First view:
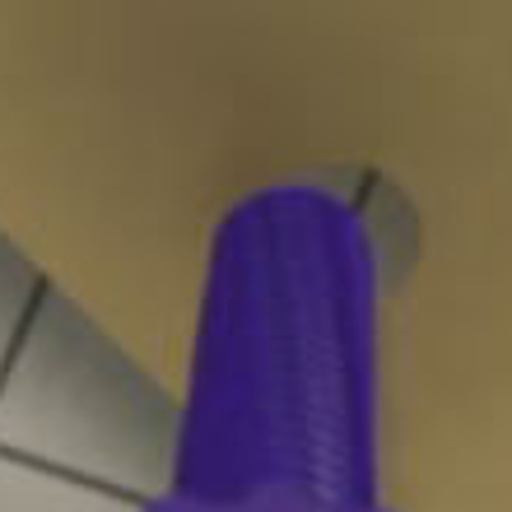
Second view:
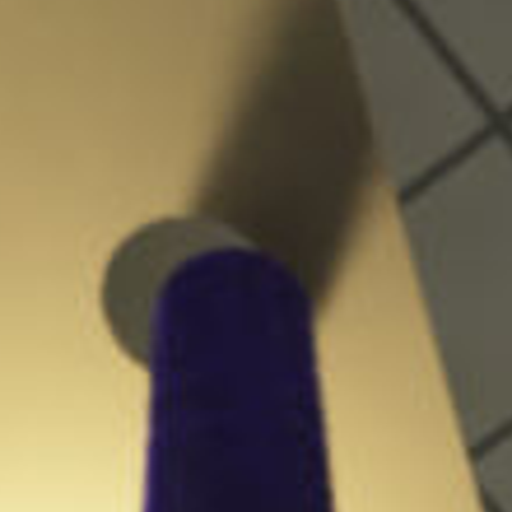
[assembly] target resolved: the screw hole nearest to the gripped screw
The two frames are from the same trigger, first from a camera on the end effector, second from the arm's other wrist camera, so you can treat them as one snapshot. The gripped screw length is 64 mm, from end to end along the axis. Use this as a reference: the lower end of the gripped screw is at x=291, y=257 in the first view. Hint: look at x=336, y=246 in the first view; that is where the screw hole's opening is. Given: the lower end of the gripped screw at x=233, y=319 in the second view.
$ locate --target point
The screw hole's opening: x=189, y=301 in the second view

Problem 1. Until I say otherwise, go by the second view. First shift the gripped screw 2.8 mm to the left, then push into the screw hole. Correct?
No. Tilt the gripped screw's rear end 5.6 degrees to the left, pivoting on its tip. Then make that move, and guide it straight in.
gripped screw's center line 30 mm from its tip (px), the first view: x=274, y=482
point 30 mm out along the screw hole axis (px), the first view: x=392, y=455
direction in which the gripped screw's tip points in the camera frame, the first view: [-0.04, -0.21, 0.98]
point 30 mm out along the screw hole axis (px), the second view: x=127, y=504
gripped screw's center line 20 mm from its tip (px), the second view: x=237, y=457
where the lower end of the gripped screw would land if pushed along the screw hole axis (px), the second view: x=234, y=316
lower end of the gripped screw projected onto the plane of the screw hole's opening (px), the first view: x=290, y=253

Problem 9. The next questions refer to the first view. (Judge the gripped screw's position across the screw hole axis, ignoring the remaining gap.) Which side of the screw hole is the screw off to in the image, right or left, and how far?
Left, 2.8 mm

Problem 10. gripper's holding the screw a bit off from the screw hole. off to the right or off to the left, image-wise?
to the left
